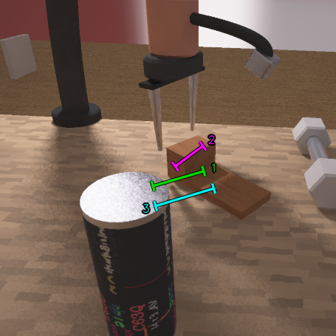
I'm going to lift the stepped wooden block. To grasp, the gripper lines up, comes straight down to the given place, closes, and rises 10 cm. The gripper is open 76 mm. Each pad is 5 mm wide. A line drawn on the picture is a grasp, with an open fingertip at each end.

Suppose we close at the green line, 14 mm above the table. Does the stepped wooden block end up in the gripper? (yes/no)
no
